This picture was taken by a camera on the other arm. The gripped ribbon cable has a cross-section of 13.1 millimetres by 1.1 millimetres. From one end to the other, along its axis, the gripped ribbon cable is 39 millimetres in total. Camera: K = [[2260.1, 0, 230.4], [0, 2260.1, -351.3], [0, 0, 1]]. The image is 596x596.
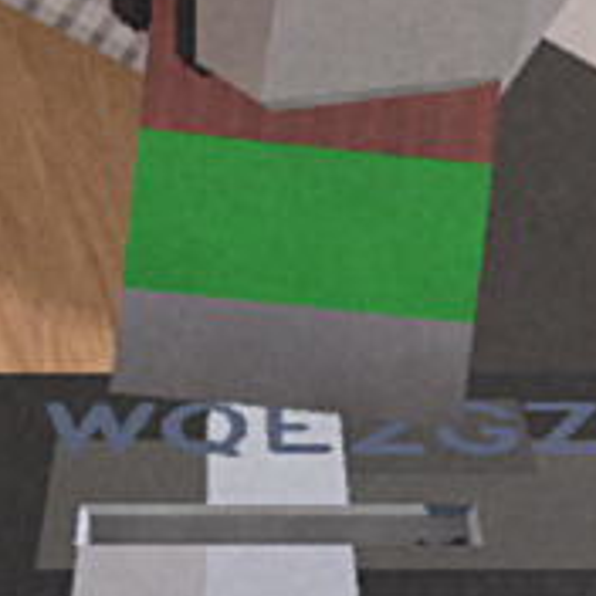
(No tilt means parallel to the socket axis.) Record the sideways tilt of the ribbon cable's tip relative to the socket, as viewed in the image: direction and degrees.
Left, 6.1°

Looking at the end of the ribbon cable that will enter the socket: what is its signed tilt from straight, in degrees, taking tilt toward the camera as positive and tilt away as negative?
2.4°

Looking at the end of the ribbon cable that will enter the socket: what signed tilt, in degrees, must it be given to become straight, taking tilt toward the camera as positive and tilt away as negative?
-2.4°

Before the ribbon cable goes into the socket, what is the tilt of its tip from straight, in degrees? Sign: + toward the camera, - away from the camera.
+2.4°
